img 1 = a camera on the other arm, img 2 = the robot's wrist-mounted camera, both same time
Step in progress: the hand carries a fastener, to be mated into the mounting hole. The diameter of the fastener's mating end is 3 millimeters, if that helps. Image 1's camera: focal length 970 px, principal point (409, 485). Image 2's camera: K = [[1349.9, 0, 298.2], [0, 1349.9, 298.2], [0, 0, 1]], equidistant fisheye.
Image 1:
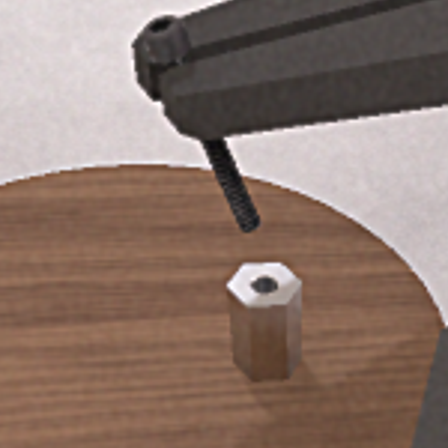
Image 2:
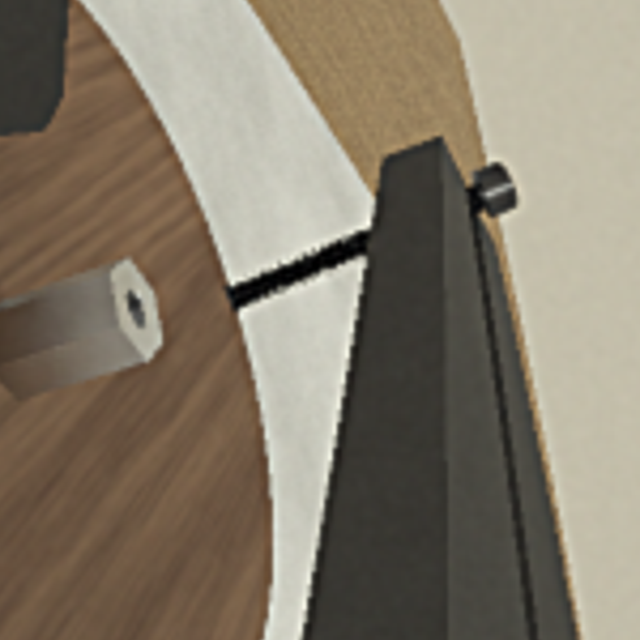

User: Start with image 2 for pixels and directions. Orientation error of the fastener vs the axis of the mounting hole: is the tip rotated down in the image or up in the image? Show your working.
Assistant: Tip at (228, 299)
20 mm back along its center line: (435, 214)
If it were straight, that would be at (440, 232)
The difference has a component of 18.7 px up in the image
At about 11.45 px/mm, that's 18.7 / 11.45 = 1.6 mm
Its back end leans asin(1.6 / 20) = 5° that way, so its tip points down in the image
Final answer: Down

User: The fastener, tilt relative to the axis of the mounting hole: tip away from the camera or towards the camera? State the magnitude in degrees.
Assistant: Towards, 17 deg

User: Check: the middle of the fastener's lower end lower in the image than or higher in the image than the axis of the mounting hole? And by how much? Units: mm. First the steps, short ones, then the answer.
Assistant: Tip at (228, 299), mounting hole at (137, 308)
Gap along the axis ≈ 7.9 mm
Pushed straight in, it lands at (150, 324)
Its miss has a component of 19.2 px down in the image
Scale that way ≈ 11.06 px/mm
Offset = 19.2 / 11.06 = 1.7 mm
Final answer: Lower, 1.7 mm

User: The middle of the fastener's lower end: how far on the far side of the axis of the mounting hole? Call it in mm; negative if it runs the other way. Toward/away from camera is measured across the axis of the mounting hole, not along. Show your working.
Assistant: Image 2: tip at (228, 299), mounting hole at (137, 308)
Image 1: tip at (250, 225), mounting hole at (264, 284)
Let g be the gap along the axis, d the offset away from image 2's camera, and s the offset downward in image 2
s ≈ 1.7 mm
In image 2 it looks 7.9 mm out along the axis: 0.92 g + 0.39 d = 7.9
In image 1 it looks -1.4 mm across the axis (right is positive): -0.99 d + 0.15 s = -1.4
Solving: g = 7.9 mm, d = 1.7 mm
Final answer: 1.7
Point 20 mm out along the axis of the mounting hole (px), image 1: (259, 149)
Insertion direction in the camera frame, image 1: [-0.08, 0.63, 0.77]
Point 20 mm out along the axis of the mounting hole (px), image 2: (343, 241)
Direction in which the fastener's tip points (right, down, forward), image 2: [-0.92, 0.38, -0.01]
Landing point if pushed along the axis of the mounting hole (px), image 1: (253, 274)
